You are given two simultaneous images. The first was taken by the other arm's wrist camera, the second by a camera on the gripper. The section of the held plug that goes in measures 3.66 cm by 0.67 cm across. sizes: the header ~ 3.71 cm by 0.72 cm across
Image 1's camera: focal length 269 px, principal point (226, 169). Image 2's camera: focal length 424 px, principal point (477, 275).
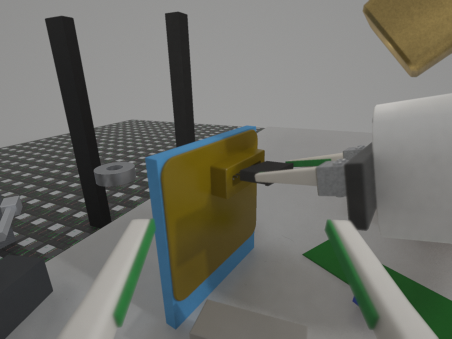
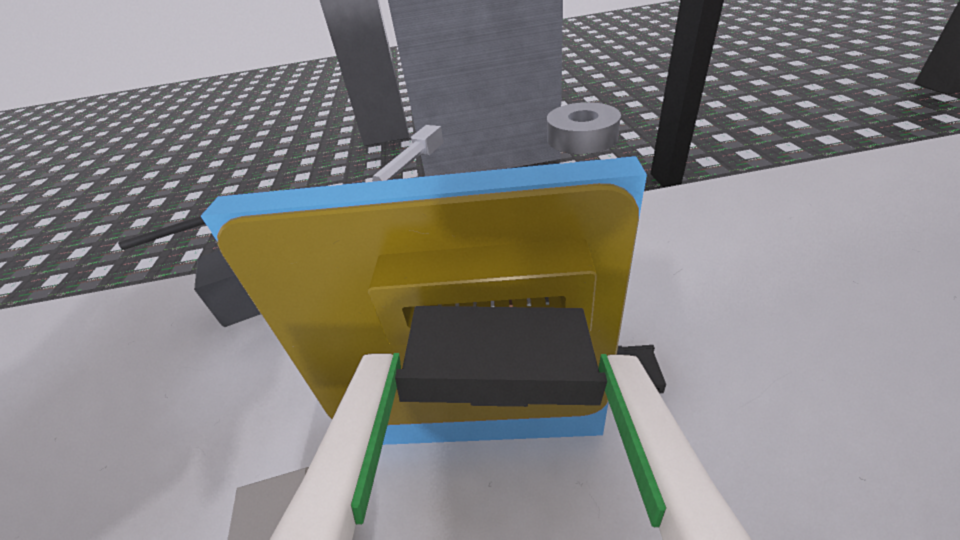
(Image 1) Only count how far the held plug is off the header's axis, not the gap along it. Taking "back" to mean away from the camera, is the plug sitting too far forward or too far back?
too far back
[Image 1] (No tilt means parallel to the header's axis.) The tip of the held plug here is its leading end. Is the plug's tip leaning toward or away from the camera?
It's leaning away from the camera.
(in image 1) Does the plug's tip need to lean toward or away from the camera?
It needs to lean toward the camera.
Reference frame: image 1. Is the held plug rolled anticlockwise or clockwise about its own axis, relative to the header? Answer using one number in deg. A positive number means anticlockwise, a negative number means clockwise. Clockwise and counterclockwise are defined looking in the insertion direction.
-6
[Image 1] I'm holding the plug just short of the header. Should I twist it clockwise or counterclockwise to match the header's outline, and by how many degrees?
Counterclockwise, 6 degrees.
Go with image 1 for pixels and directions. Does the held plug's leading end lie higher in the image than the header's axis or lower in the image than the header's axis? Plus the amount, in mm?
2.6 mm higher
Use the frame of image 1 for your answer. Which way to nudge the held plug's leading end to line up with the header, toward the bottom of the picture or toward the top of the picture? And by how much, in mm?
2.6 mm down
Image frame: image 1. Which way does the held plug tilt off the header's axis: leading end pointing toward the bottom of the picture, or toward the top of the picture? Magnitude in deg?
3 deg down
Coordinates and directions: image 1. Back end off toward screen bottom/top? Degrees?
Toward screen top, 3°
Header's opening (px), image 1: (247, 172)
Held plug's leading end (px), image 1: (254, 169)
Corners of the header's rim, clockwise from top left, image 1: (232, 176), (260, 160), (260, 169), (232, 186)
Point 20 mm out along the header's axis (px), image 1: (275, 178)
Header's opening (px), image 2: (483, 312)
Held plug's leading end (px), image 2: (498, 317)
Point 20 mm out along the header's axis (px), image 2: (483, 387)
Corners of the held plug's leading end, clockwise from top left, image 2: (414, 304), (583, 307), (579, 329), (417, 326)
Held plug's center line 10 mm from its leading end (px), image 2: (499, 351)
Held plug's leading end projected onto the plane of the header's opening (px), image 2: (498, 307)
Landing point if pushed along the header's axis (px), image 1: (250, 169)
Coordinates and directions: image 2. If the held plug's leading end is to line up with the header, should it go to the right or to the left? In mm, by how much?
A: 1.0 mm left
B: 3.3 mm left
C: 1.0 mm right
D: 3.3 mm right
B
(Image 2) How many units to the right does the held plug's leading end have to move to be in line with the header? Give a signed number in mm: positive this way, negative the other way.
-3.3
